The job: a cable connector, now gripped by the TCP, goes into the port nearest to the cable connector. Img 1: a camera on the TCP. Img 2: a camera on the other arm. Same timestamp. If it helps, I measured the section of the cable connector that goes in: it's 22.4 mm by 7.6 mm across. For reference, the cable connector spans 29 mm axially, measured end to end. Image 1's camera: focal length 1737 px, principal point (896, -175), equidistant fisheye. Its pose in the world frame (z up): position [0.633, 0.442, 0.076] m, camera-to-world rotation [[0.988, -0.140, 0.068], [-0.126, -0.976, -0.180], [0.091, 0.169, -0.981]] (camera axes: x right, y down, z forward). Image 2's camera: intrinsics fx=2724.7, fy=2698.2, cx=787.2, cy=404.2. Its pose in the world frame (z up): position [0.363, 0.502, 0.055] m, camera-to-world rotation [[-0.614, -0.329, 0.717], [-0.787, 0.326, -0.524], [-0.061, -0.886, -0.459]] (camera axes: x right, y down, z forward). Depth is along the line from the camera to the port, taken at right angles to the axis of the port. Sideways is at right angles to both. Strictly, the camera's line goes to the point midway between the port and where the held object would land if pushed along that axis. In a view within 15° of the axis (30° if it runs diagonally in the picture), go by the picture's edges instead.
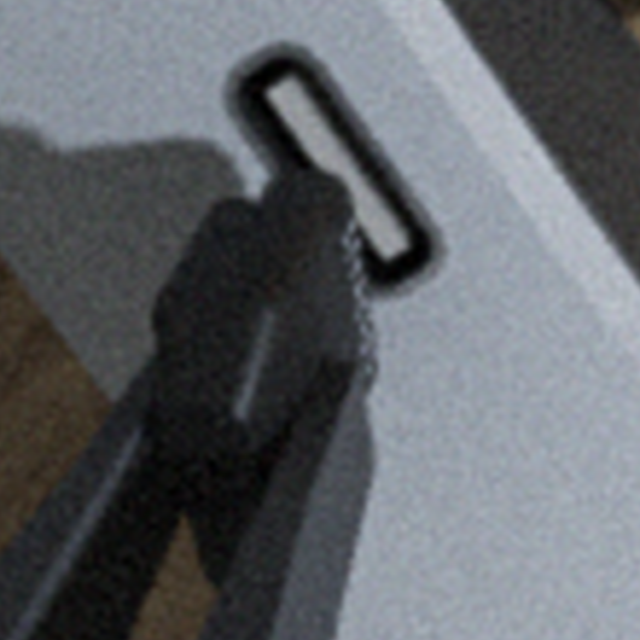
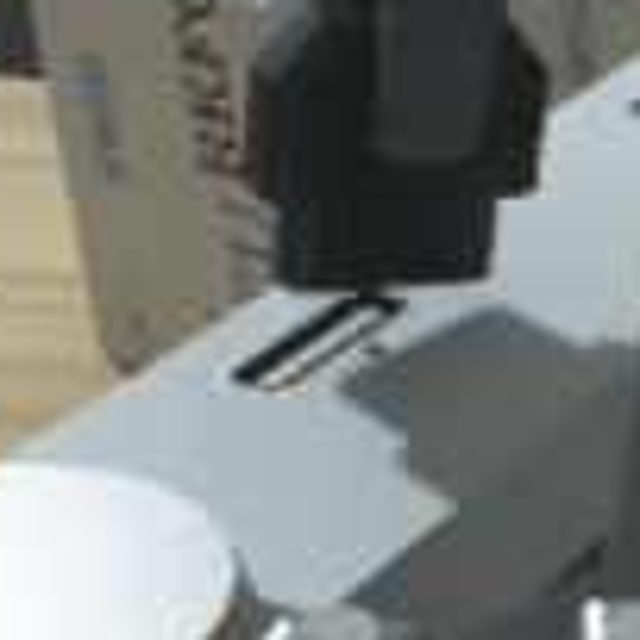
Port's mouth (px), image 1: (334, 174)
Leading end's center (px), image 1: (324, 277)
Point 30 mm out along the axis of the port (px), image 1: (246, 325)
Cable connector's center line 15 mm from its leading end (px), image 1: (274, 388)
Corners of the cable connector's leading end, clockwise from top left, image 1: (262, 163), (349, 169), (384, 383), (302, 376)
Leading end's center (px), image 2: (382, 275)
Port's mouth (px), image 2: (319, 339)
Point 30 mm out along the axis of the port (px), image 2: (275, 60)
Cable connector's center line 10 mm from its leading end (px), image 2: (391, 184)
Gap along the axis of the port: 5.3 mm
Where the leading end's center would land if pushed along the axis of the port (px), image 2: (389, 321)
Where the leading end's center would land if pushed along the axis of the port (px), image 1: (337, 252)
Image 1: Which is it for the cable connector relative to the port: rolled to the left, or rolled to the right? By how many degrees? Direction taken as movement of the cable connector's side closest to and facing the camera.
32° right
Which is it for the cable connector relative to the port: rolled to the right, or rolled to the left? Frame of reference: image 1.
Right
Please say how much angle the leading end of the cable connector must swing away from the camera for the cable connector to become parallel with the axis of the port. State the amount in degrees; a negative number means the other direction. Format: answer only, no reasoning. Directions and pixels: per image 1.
12
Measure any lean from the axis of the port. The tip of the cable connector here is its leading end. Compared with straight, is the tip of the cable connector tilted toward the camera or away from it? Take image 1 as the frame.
The tip is tilted 12° toward the camera.
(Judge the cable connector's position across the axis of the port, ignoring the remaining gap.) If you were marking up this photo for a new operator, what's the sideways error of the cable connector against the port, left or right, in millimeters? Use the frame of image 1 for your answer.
Right, 3.5 mm
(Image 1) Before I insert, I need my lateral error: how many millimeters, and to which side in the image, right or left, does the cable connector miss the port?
3.5 mm, right
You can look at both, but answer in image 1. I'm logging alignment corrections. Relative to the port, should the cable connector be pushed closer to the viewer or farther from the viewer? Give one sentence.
It should be pushed closer to the viewer.
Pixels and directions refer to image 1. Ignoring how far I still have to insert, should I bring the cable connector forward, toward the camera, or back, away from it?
I should bring it forward.
